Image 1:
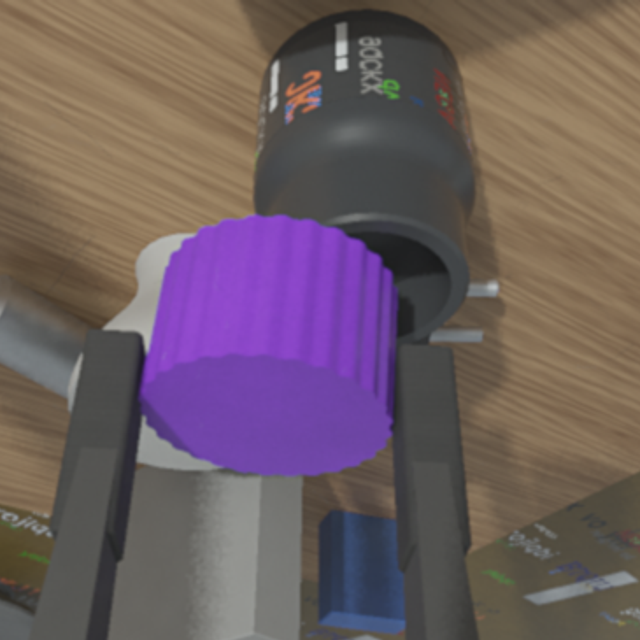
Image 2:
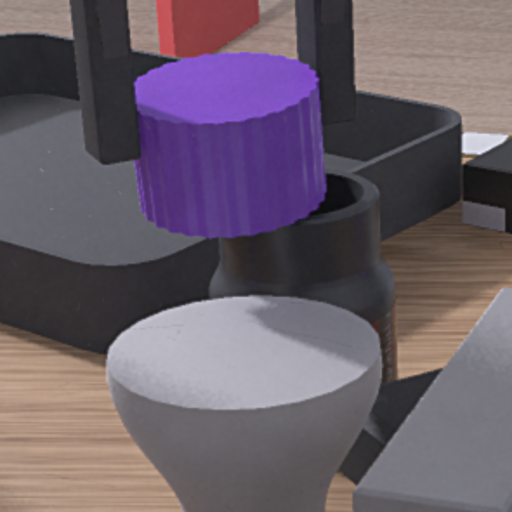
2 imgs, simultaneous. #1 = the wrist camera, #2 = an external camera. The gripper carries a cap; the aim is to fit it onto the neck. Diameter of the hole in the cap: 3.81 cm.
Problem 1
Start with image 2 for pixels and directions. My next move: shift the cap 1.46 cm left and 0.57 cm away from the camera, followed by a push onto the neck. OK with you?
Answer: No. That move goes the wrong way. Swing the cap's rear end 5 degrees away from the camera, pivoting on its leading end. Move the cap 1.46 cm right and 0.57 cm away from the camera. Then slide it straight on.
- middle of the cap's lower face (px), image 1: [280, 295]
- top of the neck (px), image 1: [366, 291]
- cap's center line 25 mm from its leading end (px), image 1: [266, 417]
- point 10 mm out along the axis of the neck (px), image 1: [368, 335]
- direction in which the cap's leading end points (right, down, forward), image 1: [0.08, -0.88, 0.47]
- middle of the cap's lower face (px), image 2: [233, 196]
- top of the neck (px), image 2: [297, 193]
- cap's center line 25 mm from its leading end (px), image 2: [222, 90]
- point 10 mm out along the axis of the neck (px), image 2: [295, 151]
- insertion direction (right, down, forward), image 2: [0.05, 0.88, 0.47]
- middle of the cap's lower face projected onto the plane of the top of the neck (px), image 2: [233, 205]
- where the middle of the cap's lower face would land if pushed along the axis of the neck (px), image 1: [280, 286]
